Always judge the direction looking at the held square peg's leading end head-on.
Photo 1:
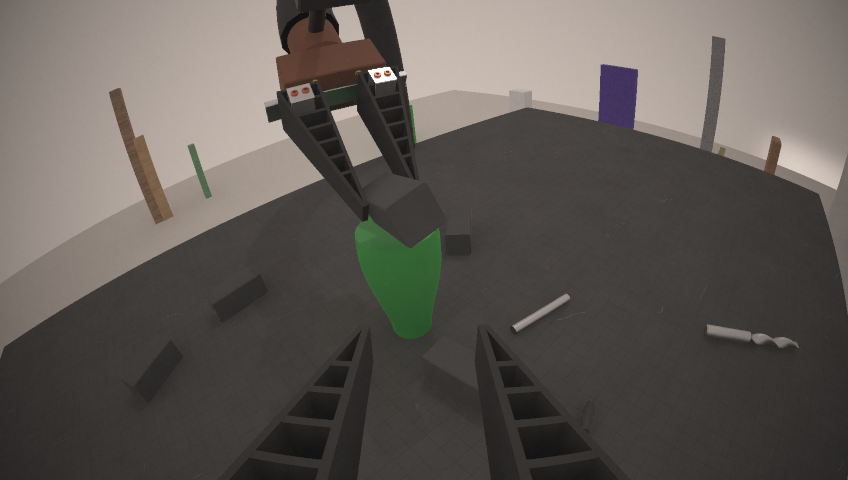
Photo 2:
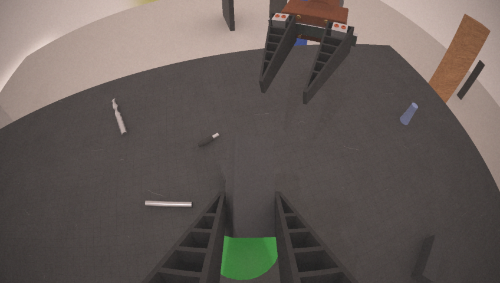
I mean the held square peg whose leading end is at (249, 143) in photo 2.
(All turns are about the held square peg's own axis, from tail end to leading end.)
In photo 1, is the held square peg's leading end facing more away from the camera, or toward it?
Toward
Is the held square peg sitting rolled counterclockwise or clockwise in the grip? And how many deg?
18° counterclockwise
